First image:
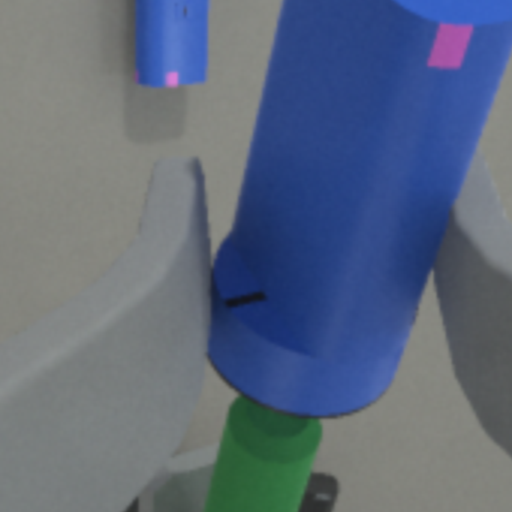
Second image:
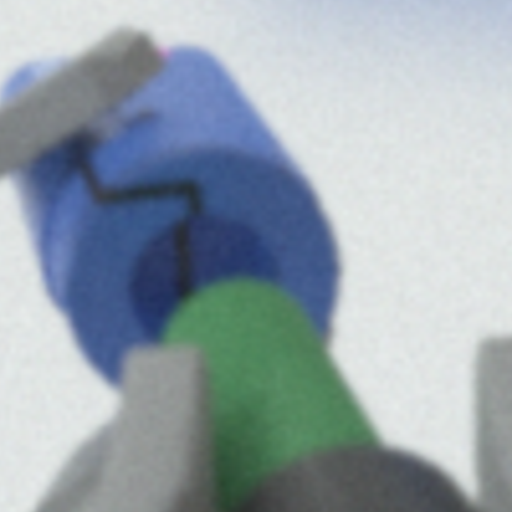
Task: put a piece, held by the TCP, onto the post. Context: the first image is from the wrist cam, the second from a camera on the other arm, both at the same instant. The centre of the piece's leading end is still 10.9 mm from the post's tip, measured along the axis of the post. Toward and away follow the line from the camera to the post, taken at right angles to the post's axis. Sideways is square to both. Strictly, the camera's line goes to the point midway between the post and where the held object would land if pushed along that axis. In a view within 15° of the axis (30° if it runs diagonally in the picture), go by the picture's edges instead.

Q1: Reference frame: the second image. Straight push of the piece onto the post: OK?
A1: Yes. It's lined up and straight, so slide it straight on.
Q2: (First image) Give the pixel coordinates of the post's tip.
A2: [278, 412]
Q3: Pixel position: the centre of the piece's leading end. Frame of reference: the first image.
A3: [298, 342]
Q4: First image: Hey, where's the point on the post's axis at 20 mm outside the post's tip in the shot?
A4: [316, 278]
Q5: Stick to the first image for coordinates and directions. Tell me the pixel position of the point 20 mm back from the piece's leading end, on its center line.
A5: [342, 192]
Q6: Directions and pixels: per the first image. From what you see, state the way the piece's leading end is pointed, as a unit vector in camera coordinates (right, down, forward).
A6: [-0.17, 0.78, 0.60]
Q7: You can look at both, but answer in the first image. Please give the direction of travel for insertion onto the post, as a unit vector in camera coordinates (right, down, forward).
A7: [-0.17, 0.78, 0.60]
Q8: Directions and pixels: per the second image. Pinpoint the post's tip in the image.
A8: [233, 344]
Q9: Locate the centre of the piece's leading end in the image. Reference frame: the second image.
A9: [204, 286]
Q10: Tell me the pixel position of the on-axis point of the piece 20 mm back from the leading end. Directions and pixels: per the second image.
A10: [160, 200]
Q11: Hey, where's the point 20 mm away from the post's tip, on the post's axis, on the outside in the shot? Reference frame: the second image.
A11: [183, 245]
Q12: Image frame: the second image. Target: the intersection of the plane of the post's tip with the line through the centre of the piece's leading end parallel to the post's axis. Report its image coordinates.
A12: [233, 343]
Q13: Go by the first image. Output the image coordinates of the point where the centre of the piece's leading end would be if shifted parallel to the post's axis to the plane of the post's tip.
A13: [278, 412]
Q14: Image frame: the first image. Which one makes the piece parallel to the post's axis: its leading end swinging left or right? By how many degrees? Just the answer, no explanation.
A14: 0.0 degrees
